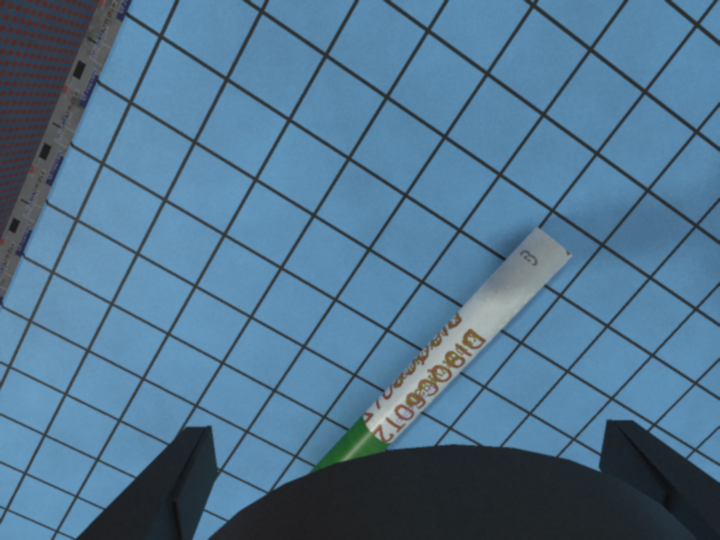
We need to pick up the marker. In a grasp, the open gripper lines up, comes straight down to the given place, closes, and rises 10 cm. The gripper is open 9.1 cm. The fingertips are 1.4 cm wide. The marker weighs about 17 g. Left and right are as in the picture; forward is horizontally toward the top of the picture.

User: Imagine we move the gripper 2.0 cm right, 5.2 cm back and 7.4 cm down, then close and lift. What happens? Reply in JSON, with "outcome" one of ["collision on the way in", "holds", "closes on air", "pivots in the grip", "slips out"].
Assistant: {"outcome": "holds"}

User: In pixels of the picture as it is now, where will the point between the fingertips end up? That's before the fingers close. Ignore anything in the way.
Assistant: (434, 430)

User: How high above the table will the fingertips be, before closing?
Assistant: 0.6 cm

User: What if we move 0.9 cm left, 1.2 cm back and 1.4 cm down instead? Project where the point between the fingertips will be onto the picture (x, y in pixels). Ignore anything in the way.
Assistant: (369, 447)
